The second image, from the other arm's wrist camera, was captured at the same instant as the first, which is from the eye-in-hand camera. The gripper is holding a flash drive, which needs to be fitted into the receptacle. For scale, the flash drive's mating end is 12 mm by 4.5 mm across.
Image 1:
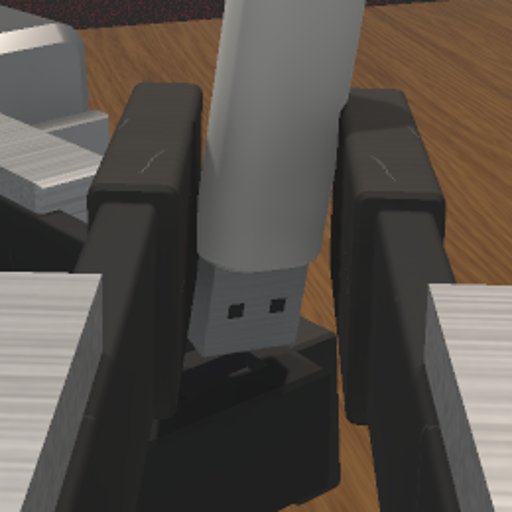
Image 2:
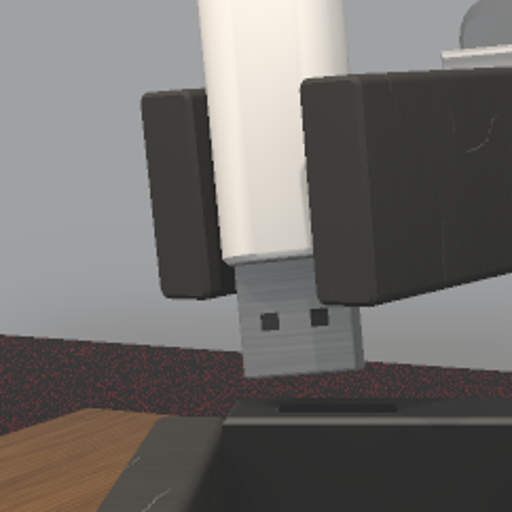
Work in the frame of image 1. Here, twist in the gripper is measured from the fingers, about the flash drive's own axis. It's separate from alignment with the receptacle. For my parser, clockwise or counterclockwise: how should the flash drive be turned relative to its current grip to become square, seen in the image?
clockwise

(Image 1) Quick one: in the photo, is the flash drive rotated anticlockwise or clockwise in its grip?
It's rotated anticlockwise in its grip.

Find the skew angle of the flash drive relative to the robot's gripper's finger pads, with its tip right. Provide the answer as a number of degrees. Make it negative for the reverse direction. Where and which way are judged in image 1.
-7

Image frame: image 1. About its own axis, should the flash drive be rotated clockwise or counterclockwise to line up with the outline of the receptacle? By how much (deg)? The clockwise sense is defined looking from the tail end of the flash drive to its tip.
counterclockwise, 11°

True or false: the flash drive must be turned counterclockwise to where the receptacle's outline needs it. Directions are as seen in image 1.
True

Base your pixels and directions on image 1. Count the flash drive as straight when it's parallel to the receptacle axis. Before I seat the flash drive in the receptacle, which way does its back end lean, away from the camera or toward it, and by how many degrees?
Toward the camera, by 2 degrees.

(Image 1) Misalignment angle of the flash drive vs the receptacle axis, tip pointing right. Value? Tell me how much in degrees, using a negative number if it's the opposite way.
-8

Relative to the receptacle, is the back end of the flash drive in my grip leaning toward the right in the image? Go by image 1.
Yes

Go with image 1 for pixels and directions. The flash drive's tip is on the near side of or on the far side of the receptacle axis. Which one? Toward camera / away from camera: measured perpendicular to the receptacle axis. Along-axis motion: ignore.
far side

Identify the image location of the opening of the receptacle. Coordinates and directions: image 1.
(212, 373)

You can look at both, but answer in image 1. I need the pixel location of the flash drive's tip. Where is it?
(241, 341)

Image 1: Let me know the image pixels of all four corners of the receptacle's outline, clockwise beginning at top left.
(154, 382), (242, 347), (269, 365), (180, 401)

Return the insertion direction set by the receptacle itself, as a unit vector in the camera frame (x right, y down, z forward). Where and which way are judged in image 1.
[0.00, 0.95, 0.32]

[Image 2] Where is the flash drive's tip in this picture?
(305, 374)

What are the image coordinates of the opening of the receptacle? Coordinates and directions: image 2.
(337, 408)

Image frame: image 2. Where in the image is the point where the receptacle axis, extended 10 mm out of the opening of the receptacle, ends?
(336, 312)

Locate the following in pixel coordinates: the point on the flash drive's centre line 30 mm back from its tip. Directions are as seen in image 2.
(278, 83)

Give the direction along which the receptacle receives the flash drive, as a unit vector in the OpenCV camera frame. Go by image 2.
[0.00, 0.98, 0.18]

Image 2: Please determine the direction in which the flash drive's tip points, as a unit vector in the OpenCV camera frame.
[0.09, 0.99, 0.07]

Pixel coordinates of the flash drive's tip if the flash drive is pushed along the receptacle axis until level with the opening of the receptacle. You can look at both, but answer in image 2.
(305, 406)

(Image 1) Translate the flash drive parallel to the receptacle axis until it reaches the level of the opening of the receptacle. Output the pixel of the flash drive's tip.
(241, 367)

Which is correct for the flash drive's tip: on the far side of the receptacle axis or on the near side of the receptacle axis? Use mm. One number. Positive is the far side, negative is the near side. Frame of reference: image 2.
1.2

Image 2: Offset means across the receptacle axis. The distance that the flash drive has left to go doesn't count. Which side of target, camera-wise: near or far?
Far.

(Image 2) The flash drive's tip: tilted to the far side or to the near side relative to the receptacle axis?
near side

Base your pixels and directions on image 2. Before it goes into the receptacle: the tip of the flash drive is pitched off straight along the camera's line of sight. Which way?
Toward the lens
